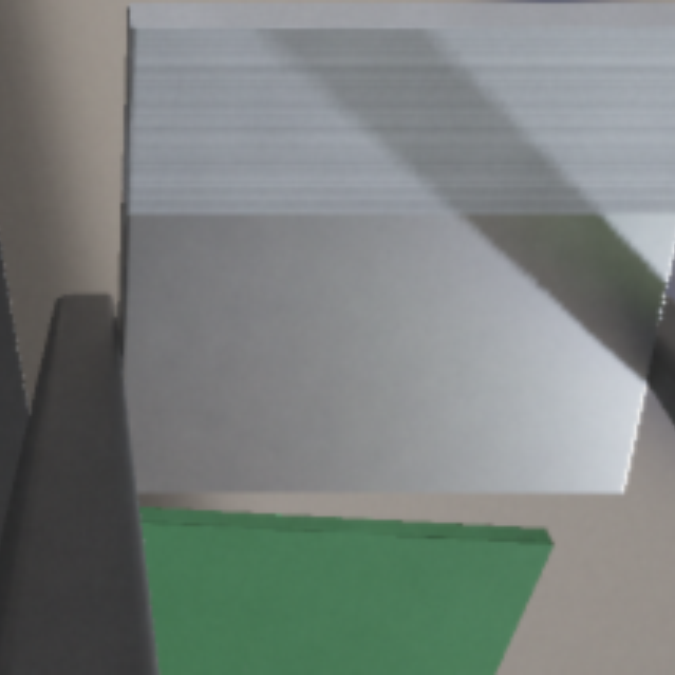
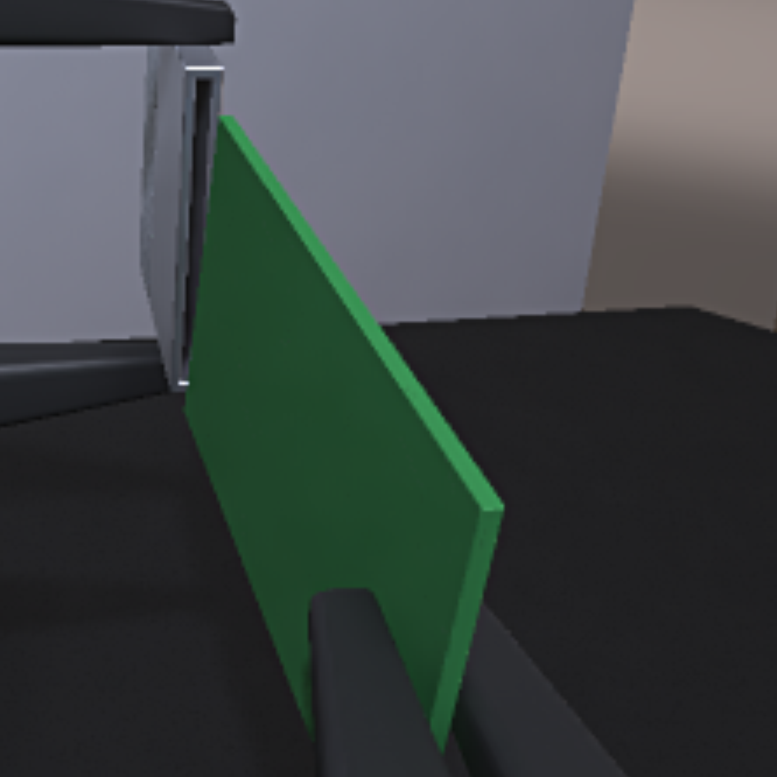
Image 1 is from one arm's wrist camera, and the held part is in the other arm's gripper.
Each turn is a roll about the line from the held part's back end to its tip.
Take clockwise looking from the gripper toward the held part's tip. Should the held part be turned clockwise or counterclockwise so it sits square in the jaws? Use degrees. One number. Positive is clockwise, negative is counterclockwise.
-2.3
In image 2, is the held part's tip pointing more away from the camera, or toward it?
Away
